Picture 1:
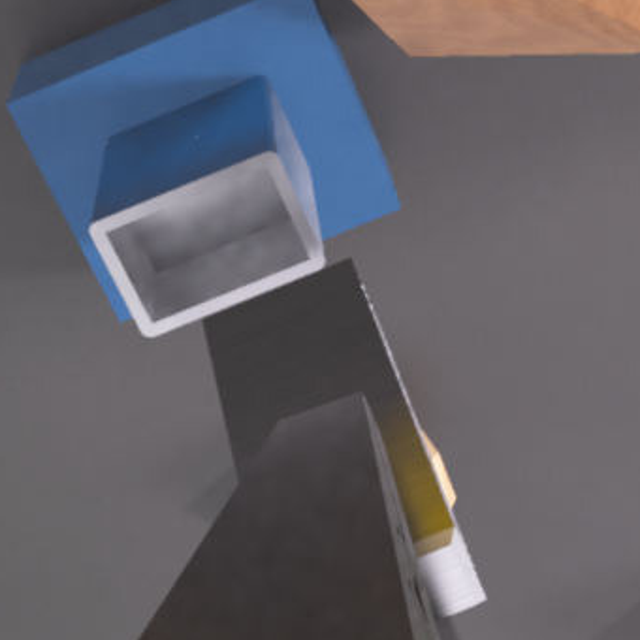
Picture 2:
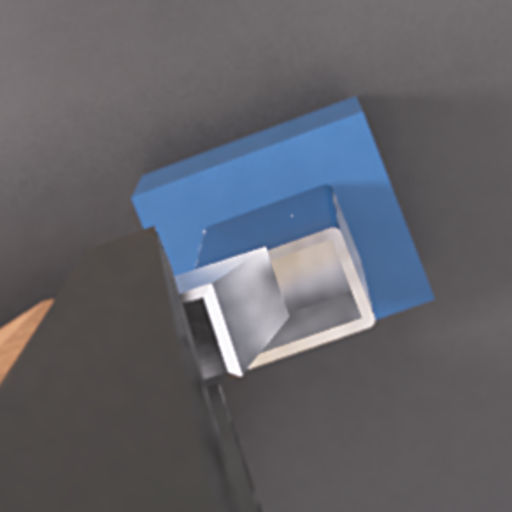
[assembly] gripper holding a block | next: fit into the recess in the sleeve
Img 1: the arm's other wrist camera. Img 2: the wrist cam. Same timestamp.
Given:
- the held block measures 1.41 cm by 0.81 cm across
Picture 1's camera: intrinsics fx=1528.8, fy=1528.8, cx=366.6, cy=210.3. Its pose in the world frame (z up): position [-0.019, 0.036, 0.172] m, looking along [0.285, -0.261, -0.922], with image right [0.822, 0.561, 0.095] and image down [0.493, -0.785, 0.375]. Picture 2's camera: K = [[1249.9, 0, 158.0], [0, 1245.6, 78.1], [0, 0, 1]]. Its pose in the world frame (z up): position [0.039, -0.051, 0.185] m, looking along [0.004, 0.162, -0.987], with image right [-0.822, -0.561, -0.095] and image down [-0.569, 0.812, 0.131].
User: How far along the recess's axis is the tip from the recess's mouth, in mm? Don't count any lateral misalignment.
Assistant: 9.5 mm

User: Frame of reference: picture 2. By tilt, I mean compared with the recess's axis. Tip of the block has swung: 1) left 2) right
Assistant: 2

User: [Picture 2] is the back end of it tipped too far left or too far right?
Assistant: left

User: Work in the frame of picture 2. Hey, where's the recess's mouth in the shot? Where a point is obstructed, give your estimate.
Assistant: (282, 301)

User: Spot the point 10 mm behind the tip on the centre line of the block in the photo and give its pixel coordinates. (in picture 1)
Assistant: (311, 384)

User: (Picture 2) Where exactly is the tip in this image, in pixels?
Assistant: (219, 299)

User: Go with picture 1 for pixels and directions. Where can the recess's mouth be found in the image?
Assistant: (208, 246)

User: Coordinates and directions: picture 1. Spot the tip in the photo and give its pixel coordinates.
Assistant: (290, 316)

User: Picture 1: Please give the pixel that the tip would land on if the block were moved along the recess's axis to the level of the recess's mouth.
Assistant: (285, 272)

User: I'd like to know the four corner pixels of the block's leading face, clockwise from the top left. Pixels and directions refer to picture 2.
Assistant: (158, 288), (262, 254), (281, 311), (176, 343)

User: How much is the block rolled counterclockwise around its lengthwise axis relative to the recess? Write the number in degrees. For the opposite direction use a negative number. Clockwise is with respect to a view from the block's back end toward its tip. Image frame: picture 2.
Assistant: -1

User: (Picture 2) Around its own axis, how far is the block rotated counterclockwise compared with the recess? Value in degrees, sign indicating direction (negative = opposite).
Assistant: -1

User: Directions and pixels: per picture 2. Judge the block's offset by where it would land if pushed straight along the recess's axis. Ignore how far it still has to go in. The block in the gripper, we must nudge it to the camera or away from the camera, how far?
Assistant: Away from the camera, 2.6 mm.

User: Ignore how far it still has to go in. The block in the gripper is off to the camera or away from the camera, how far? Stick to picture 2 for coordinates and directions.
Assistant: To the camera, 2.6 mm.

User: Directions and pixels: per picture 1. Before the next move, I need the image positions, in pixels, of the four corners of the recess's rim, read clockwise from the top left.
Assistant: (104, 232), (267, 165), (310, 259), (152, 323)

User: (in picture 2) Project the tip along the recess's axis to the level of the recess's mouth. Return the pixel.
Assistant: (222, 275)

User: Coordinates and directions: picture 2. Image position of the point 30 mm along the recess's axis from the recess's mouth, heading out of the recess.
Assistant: (283, 396)

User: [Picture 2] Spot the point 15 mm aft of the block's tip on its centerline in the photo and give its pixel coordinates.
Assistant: (193, 319)

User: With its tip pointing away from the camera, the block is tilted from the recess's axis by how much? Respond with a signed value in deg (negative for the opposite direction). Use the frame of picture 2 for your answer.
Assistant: +9

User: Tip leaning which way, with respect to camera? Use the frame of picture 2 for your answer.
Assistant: Away from the camera.

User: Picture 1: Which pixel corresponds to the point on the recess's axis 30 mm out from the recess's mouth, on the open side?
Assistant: (208, 402)

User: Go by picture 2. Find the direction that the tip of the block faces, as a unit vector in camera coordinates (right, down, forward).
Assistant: [0.22, 0.04, 0.98]
